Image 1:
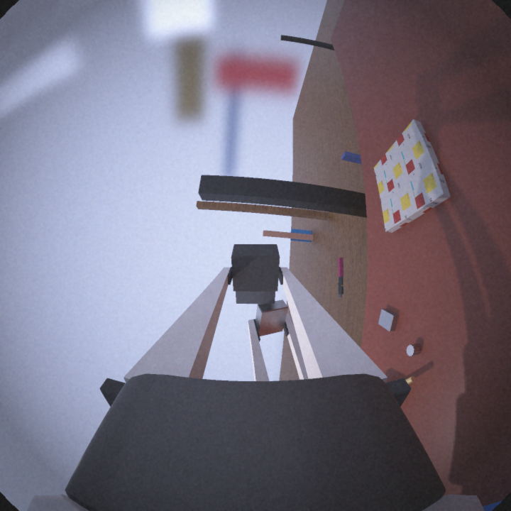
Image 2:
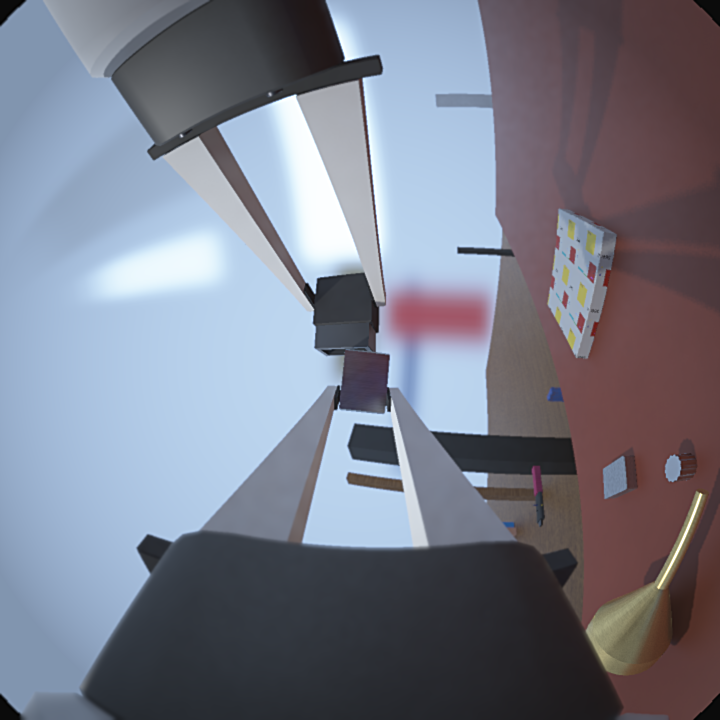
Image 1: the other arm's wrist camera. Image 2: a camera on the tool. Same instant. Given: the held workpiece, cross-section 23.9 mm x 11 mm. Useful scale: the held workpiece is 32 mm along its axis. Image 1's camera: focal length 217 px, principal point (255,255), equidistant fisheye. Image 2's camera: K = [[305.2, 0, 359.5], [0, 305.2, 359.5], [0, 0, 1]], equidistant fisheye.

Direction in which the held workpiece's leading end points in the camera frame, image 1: [0.08, -0.87, -0.49]
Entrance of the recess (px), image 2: (345,351)
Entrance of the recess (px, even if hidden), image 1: (255,297)
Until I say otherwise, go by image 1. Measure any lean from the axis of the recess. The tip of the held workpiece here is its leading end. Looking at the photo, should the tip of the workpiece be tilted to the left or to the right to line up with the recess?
To the left.
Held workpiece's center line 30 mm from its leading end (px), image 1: (268,328)
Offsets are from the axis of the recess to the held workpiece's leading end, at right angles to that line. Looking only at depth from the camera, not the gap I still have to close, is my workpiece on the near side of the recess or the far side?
It's on the near side.
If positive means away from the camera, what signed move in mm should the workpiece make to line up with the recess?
+6.9 mm
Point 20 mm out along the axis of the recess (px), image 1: (255,314)
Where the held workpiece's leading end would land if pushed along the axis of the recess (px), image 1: (273,302)
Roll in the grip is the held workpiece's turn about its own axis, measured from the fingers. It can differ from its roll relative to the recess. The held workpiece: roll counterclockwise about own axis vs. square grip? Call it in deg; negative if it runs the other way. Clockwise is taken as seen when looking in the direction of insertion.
-4.6
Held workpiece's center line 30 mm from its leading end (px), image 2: (361,408)
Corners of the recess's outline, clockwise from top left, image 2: (320,349), (364,347), (370,353), (328,355)
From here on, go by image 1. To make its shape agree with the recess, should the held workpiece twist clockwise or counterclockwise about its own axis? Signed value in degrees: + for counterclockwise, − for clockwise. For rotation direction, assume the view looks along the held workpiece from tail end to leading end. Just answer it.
19.2
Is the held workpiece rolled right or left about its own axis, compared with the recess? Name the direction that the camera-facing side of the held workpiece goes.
Right
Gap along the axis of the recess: 3.0 mm
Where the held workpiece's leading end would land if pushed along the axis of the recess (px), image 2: (367,347)
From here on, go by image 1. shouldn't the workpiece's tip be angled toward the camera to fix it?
no
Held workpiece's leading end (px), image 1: (272,305)
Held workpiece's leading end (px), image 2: (366,352)
